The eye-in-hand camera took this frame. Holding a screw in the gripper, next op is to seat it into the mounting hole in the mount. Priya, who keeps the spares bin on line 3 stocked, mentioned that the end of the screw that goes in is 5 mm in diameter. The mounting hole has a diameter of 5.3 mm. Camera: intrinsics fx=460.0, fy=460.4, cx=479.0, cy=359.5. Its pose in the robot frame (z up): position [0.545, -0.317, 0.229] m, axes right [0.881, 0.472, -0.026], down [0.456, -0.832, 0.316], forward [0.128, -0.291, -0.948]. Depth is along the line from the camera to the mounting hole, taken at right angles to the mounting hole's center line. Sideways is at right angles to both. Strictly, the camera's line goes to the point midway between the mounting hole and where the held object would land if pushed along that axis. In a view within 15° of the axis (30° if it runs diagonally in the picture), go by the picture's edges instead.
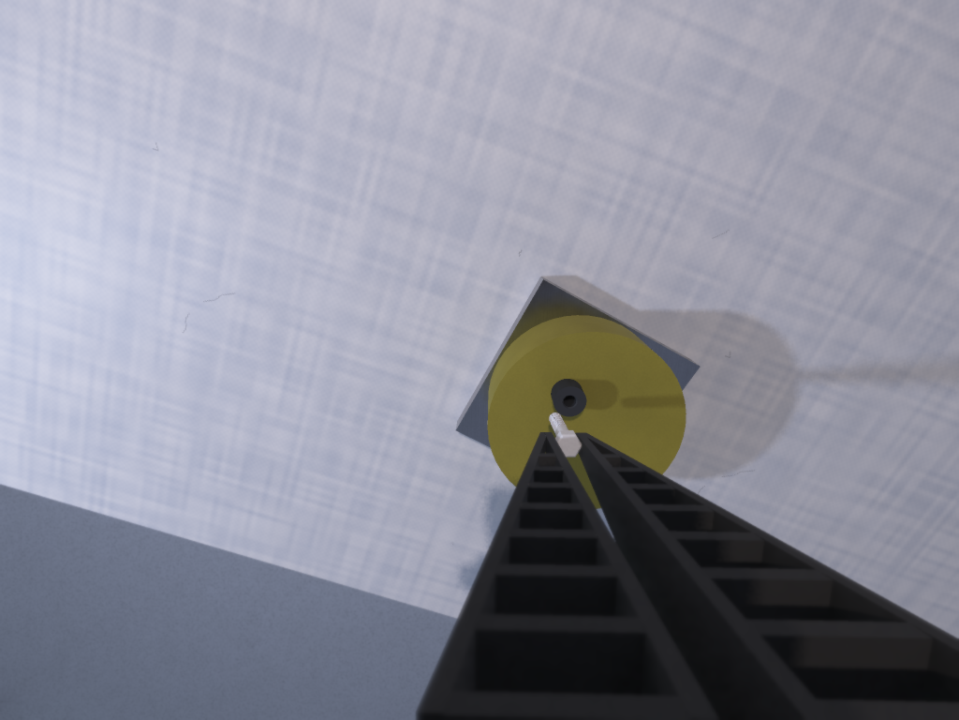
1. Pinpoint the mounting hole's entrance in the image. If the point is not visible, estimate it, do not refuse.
(570, 401)
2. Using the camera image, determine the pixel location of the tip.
(555, 418)
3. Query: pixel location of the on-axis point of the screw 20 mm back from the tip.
(563, 434)
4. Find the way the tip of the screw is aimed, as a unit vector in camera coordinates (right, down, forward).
[0.02, -0.16, 0.99]
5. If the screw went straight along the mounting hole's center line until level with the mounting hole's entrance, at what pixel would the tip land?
(551, 407)
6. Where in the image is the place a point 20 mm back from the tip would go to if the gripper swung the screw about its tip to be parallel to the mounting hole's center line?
(562, 442)
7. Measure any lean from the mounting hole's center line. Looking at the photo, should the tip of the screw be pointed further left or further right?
It should be pointed further right.
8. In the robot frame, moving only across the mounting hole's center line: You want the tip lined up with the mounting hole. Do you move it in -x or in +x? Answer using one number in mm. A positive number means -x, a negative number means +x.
-5.3
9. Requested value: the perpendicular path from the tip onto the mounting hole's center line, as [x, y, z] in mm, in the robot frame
[5.3, 5.8, 0.0]
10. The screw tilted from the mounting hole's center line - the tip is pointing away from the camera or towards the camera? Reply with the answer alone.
away
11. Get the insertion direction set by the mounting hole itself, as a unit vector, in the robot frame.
[0.00, 0.00, -1.00]
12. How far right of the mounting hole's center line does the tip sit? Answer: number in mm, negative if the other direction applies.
-7.9
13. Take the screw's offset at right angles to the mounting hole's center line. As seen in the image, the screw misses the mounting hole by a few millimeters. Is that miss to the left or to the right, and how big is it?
To the left, 7.9 mm
